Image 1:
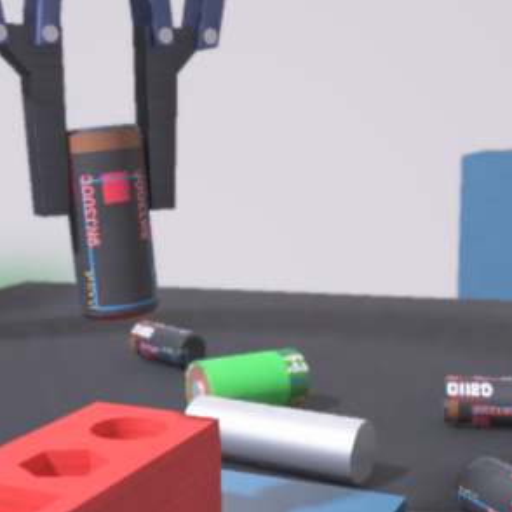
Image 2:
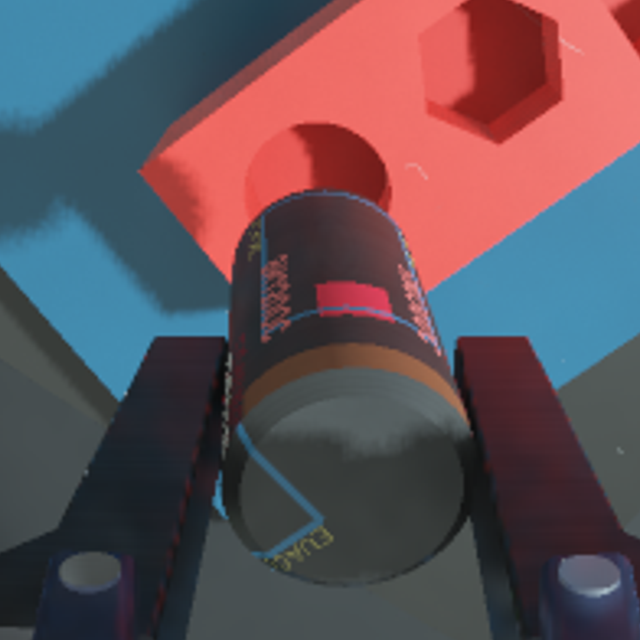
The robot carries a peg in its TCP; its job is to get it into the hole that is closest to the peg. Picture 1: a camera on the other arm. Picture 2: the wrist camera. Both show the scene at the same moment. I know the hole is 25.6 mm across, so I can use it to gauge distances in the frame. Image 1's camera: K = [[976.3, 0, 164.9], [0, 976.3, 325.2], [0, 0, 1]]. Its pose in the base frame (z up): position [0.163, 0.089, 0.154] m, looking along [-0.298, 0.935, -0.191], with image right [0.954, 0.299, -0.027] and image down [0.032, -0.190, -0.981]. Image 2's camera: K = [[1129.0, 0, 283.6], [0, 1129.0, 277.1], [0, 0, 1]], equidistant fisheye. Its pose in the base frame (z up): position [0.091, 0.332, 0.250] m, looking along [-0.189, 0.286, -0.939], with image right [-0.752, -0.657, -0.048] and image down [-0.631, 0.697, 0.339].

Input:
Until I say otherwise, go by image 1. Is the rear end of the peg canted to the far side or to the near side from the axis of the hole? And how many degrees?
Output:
far side, 1°

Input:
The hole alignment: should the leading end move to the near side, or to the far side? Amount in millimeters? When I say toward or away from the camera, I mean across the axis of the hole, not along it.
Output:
far side, 0.1 mm

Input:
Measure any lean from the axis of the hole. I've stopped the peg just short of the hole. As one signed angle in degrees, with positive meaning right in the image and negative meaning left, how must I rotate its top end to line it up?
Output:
4°

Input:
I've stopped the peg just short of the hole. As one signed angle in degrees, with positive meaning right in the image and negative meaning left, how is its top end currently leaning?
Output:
-4°
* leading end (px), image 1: (120, 313)
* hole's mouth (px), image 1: (129, 428)
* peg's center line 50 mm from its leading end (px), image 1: (101, 153)
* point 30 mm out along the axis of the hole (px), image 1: (125, 336)
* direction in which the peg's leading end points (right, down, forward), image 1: [0.11, 0.98, 0.18]
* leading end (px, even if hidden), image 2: (321, 269)
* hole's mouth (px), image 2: (317, 194)
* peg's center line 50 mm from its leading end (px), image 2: (346, 452)
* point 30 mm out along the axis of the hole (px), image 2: (313, 249)
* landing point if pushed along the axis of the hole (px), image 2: (325, 196)
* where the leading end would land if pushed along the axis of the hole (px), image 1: (124, 428)

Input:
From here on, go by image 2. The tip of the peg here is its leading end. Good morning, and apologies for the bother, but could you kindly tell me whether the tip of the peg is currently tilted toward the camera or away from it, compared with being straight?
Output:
Toward

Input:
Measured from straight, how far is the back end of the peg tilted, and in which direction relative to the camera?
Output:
2°, away from the camera
